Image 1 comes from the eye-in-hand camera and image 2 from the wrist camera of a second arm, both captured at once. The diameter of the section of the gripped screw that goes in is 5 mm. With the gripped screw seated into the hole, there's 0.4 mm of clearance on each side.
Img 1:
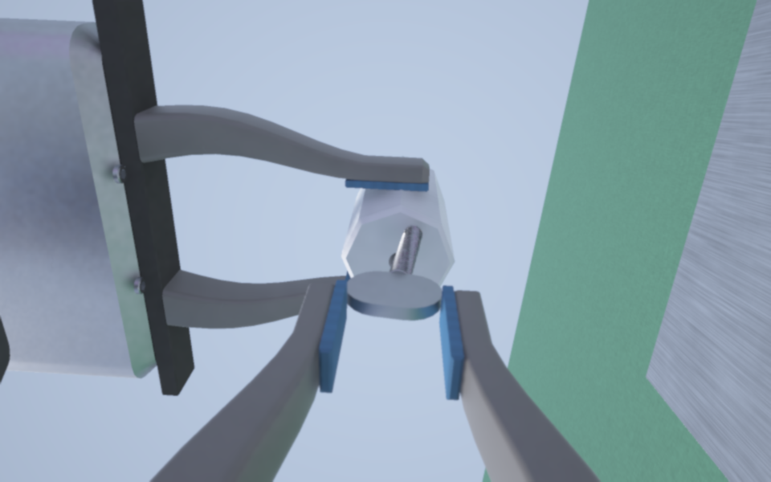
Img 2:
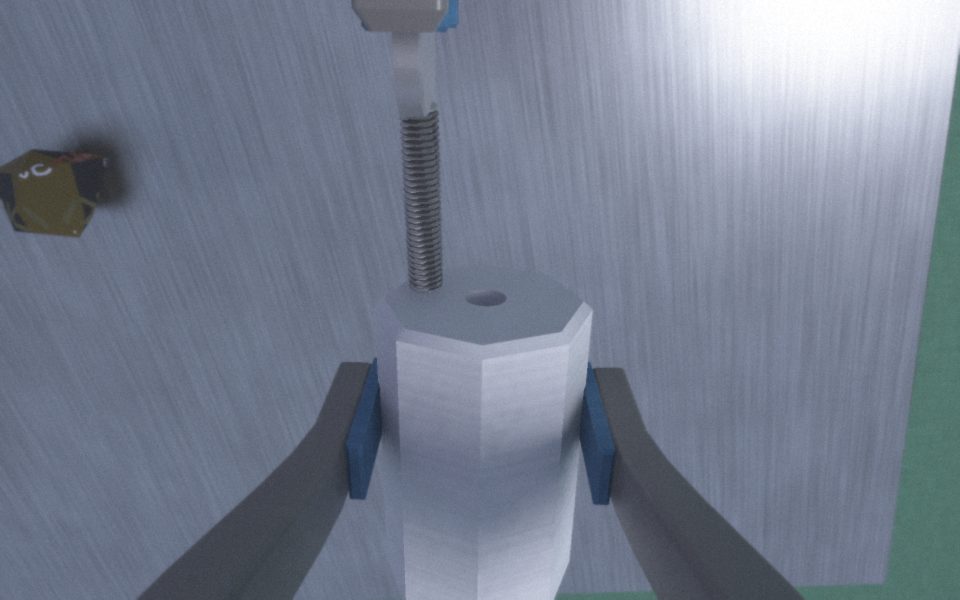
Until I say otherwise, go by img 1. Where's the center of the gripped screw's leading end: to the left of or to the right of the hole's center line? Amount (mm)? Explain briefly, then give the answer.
Tip at (413, 233), hole at (399, 262)
Gap along the axis ≈ 0.4 mm
Pushed straight in, it lands at (413, 233)
Its miss has a component of 13.4 px to the right
Scale that way ≈ 3.89 px/mm
Offset = 13.4 / 3.89 = 3.4 mm
=> 3.4 mm right

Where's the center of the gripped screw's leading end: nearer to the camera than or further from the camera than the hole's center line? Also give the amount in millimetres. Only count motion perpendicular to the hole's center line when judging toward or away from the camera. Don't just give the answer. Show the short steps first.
Img 1: tip at (413, 233), hole at (399, 262)
Img 2: tip at (426, 284), hole at (485, 297)
Let g be the gap along the axis, d the offset away from img 1's camera, and s the offset to the right in img 1
s ≈ 3.4 mm
In img 1 it looks -7.3 mm out along the axis: 0.45 g + 0.89 d - 0.02 s = -7.3
In img 2 it looks 1.6 mm out along the axis: 0.92 g + 0.02 d + 0.39 s = 1.6
Solving: g = 0.5 mm, d = -8.4 mm
=> 8.4 mm nearer

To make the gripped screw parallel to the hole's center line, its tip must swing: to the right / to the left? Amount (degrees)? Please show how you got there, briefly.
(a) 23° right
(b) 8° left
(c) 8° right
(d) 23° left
Tip at (413, 233)
30 mm back along its center line: (394, 291)
If it were straight, that would be at (414, 294)
The difference has a component of 19.6 px to the left
At about 4.95 px/mm, that's 19.6 / 4.95 = 4.0 mm
Its rear end leans asin(4.0 / 30) = 8° that way, so its tip points to the right
=> b

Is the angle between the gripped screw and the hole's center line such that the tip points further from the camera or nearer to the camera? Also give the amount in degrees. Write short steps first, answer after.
If it were straight, the gripped screw would be seen about 24° from end-on
It's seen about 24° from end-on
Its rear end leans 24 - 24 = 0°
=> 0°

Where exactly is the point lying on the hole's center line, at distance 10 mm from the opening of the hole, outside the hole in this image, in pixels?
(399, 280)

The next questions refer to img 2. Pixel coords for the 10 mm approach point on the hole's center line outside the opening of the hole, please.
(487, 227)

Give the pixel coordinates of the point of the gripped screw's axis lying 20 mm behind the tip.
(420, 146)

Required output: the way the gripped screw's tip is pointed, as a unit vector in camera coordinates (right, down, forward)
[-0.01, 0.86, 0.52]

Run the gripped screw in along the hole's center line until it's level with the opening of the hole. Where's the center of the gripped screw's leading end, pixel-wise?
(426, 287)
